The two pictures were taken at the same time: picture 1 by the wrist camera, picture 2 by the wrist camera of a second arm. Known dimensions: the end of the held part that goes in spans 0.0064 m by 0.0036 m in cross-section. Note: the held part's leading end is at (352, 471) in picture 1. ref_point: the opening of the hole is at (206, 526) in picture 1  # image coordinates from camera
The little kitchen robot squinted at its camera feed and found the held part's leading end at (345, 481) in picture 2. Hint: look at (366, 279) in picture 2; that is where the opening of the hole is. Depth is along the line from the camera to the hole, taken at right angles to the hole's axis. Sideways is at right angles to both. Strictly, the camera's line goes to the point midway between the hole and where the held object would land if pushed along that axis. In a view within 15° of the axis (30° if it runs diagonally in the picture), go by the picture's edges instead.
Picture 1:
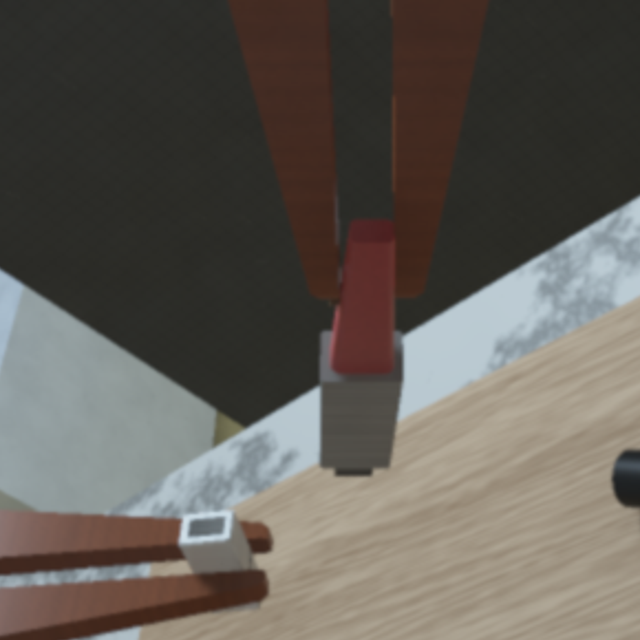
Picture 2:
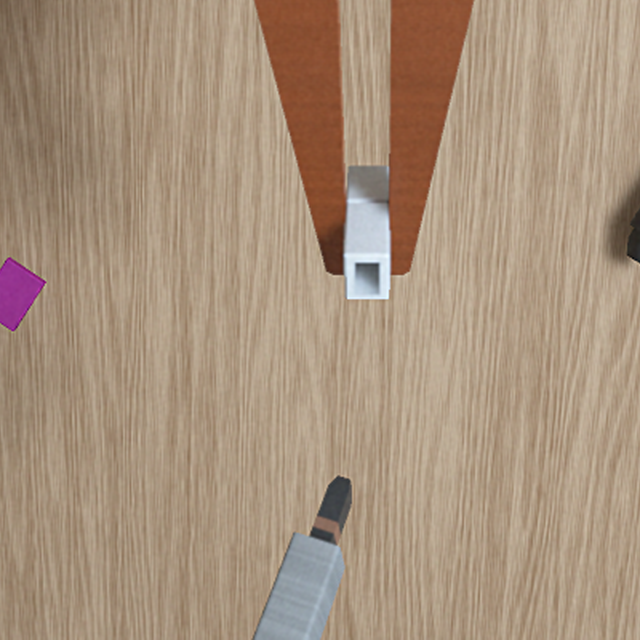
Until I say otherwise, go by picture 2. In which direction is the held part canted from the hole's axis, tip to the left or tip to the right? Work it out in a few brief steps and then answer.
Tip at (345, 481)
20 mm back along its center line: (300, 602)
If it were straight, that would be at (340, 598)
The difference has a component of 40.8 px to the left
At about 6.64 px/mm, that's 40.8 / 6.64 = 6.1 mm
Its tail end leans asin(6.1 / 20) = 18° that way, so its tip points to the right
=> right
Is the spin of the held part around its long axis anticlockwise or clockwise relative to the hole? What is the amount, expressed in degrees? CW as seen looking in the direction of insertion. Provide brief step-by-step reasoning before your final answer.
Across its tip, its midline runs from (338, 479) to (351, 483)
Matched to the hole, that would run from (338, 479) to (351, 483)
So it's rolled about 0°
=> 0°
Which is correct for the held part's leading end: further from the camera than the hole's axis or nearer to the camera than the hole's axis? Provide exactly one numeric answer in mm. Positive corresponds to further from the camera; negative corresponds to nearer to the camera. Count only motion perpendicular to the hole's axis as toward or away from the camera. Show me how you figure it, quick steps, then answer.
Picture 2: tip at (345, 481), hole at (366, 279)
Picture 1: tip at (352, 471), hole at (206, 526)
Let g be the gap along the axis, d the offset away from picture 2's camera, and s the offset to the right in picture 2
s ≈ -2.6 mm
In picture 2 it looks 33.6 mm out along the axis: 0.69 g + 0.72 d + 0.01 s = 33.6
In picture 1 it looks -2.4 mm out along the axis: 0.64 g - 0.36 d + 0.68 s = -2.4
Solving: g = 16.4 mm, d = 31.0 mm
=> 31.0
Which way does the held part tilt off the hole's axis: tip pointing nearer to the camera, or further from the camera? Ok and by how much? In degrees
nearer, 14°
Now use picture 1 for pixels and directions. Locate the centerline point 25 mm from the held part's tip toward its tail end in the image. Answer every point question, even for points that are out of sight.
(357, 415)
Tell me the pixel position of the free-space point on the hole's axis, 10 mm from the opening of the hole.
(191, 494)
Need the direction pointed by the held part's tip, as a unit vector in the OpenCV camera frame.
[-0.06, 0.50, 0.86]
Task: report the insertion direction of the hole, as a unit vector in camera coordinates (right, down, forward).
[0.17, 0.74, 0.65]
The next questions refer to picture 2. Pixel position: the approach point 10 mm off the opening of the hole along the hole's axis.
(366, 325)
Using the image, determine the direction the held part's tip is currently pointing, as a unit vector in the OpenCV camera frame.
[0.32, -0.77, 0.56]
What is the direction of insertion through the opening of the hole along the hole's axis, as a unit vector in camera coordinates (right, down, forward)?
[0.00, -0.66, 0.75]
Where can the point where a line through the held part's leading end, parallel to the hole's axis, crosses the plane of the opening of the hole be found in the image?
(347, 402)
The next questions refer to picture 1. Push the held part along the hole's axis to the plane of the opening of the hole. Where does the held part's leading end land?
(369, 527)
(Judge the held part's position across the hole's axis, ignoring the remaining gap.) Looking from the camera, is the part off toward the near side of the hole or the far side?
Near side
